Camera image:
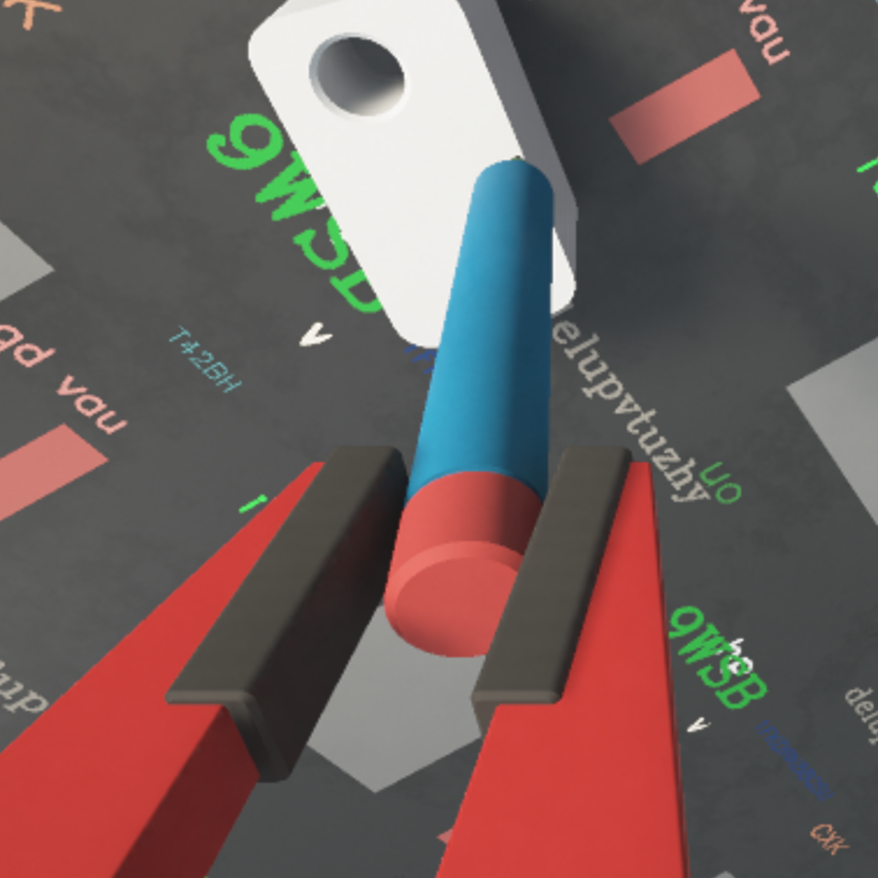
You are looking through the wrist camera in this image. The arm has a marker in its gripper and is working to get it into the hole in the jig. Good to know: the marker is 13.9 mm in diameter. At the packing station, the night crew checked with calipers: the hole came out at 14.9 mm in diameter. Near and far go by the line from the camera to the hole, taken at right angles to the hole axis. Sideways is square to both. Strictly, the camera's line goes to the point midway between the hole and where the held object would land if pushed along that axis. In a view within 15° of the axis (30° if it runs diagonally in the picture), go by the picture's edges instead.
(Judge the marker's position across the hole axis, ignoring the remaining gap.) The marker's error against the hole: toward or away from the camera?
Away

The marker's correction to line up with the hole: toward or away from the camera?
Toward

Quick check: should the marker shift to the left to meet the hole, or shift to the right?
It should shift to the left.

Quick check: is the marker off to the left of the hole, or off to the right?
It's off to the right.

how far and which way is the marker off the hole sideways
30 mm right

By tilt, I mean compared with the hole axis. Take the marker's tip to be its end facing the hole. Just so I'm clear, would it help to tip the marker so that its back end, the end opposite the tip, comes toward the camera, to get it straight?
No

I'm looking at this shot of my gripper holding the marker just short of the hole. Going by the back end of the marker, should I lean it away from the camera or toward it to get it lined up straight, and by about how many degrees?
Away from the camera, 2°

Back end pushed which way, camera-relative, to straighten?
Away from the camera.
